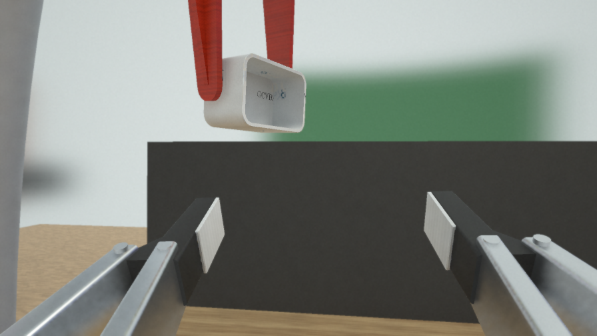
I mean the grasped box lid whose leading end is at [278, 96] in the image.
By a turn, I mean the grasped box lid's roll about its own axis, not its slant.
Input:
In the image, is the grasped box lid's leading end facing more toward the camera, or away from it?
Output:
Toward
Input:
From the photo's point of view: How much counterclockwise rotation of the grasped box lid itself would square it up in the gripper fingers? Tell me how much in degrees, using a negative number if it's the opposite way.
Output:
+6.4
